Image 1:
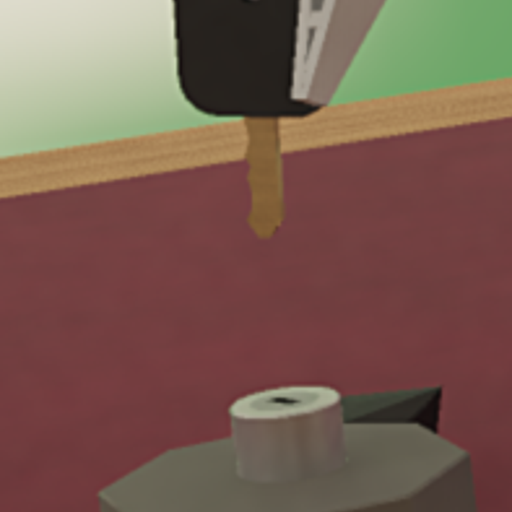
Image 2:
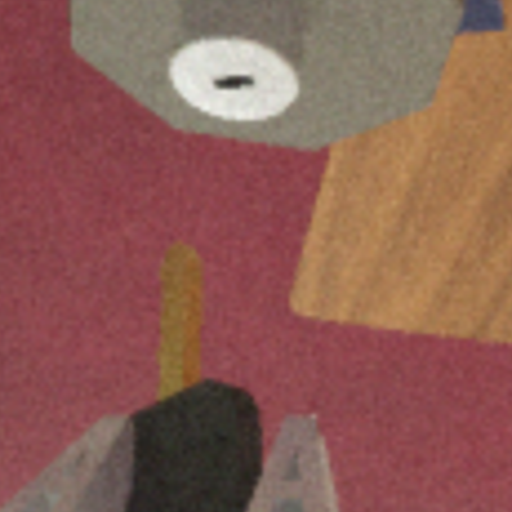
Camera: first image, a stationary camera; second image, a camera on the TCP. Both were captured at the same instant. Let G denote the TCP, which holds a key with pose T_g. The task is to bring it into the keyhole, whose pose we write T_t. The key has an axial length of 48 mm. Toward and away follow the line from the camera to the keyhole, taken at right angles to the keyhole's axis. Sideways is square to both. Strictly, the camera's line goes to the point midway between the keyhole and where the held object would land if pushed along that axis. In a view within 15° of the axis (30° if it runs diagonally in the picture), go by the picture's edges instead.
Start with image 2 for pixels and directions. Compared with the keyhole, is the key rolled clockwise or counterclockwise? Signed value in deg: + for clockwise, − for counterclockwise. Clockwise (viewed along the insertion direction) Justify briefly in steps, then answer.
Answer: Across its leading end, its midline runs from (173, 244) to (189, 251)
Matched to the keyhole, that would run from (177, 242) to (185, 252)
So it's rolled about 31° counterclockwise
So: -31
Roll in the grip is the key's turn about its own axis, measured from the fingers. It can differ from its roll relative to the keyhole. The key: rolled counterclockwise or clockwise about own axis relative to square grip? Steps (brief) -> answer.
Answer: Across its leading end, its midline runs from (173, 244) to (189, 251)
Square in the fingers, that would run from (177, 242) to (185, 252)
So it's rolled about 31° counterclockwise
So: Counterclockwise
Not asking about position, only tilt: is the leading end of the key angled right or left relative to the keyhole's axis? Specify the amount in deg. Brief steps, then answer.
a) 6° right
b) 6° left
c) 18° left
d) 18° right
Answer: Leading end at (181, 247)
30 mm back along its center line: (176, 473)
If it were straight, that would be at (148, 473)
The difference has a component of 27.4 px right
At about 8.74 px/mm, that's 27.4 / 8.74 = 3.1 mm
Its rear end leans asin(3.1 / 30) = 6° that way, so its leading end points left
So: b
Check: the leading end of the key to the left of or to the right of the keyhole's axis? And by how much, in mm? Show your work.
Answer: Leading end at (181, 247), keyhole at (233, 82)
Gap along the axis ≈ 28.4 mm
Pushed straight in, it lands at (213, 72)
Its miss has a component of 21.3 px left
Scale that way ≈ 6.96 px/mm
Offset = 21.3 / 6.96 = 3.1 mm
So: 3.1 mm left
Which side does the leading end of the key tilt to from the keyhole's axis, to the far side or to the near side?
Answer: Far side
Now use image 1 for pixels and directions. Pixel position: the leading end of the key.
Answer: (266, 235)
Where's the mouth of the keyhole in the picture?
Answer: (284, 401)
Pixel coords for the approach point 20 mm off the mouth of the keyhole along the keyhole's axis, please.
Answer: (269, 287)
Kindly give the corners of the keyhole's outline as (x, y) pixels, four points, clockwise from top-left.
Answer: (266, 401), (278, 397), (302, 400), (290, 405)
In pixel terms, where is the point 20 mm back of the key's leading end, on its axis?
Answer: (259, 121)
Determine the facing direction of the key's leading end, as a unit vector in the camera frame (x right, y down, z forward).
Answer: [0.03, 0.95, 0.31]
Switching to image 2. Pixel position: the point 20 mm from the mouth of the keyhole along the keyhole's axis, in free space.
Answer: (212, 201)
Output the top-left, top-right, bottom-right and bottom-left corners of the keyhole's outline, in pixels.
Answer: (210, 77), (250, 74), (256, 86), (216, 89)
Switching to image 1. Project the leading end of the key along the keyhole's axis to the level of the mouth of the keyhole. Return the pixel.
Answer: (287, 396)
